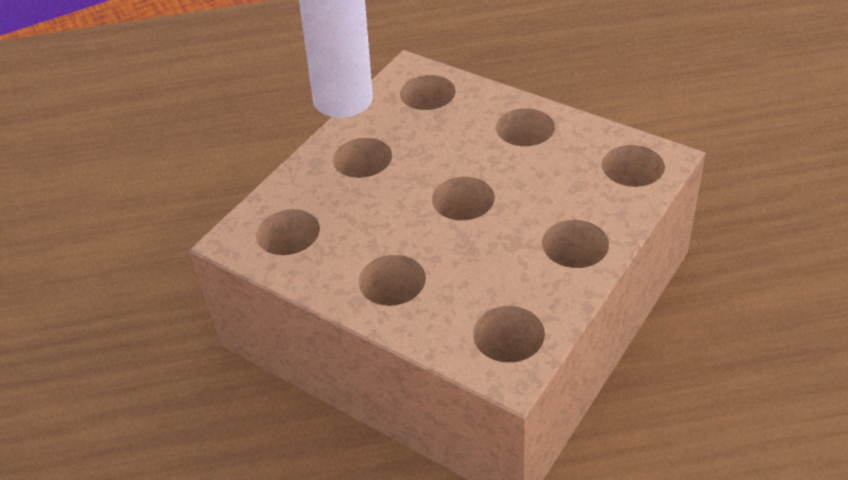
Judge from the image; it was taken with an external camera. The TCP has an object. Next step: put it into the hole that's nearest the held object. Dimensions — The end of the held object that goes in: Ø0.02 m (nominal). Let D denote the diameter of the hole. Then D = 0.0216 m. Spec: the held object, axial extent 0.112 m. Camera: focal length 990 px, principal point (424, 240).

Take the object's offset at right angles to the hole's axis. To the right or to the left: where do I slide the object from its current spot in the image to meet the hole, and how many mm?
To the right, 4 mm
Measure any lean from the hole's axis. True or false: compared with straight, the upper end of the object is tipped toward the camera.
True
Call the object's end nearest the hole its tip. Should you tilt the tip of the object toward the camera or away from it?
toward
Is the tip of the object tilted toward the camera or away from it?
away
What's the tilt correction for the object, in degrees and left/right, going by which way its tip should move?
2.4° right
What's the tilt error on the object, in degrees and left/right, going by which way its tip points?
2.4° left
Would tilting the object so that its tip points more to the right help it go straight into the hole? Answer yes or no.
yes
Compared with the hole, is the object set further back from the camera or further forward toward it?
Further forward
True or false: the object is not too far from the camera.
True
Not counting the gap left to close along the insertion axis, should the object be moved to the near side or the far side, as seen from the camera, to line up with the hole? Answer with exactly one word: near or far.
far
